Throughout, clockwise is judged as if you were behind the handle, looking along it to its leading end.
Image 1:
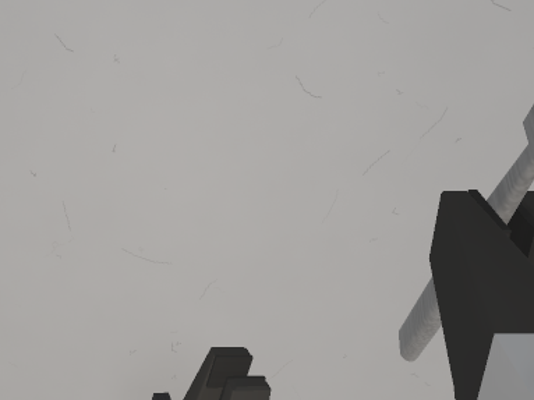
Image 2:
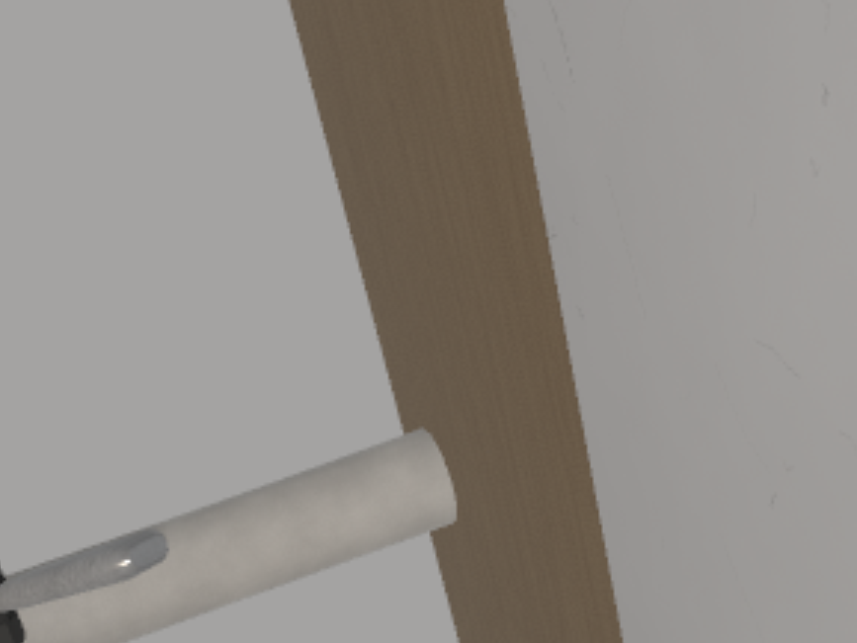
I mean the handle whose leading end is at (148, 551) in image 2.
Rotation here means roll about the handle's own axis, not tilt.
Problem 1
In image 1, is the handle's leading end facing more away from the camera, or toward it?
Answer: away
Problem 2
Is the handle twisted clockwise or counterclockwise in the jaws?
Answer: clockwise
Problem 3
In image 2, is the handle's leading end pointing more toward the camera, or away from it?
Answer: toward
